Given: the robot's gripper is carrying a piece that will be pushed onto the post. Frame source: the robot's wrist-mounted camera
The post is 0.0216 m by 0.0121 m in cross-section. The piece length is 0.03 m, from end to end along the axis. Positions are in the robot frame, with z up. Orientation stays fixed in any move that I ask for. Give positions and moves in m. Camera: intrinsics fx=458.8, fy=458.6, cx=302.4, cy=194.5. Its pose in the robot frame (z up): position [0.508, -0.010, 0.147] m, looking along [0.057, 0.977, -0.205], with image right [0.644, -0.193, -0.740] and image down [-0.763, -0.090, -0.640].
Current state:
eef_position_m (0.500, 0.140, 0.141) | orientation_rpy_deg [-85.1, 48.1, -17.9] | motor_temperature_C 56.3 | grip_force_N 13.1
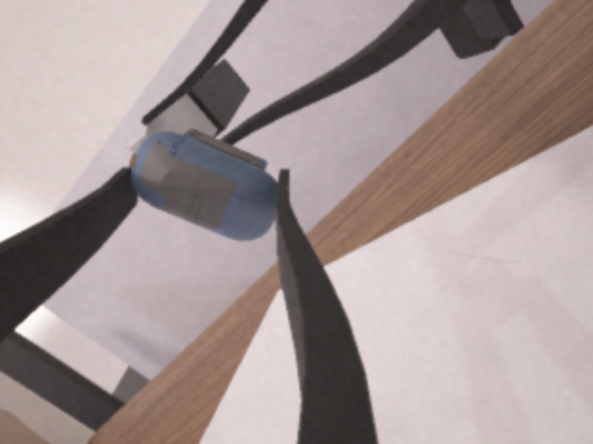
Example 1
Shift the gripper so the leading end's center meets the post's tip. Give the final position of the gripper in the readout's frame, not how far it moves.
(0.488, 0.145, 0.160)
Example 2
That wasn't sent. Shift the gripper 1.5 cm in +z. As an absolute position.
(0.500, 0.140, 0.156)
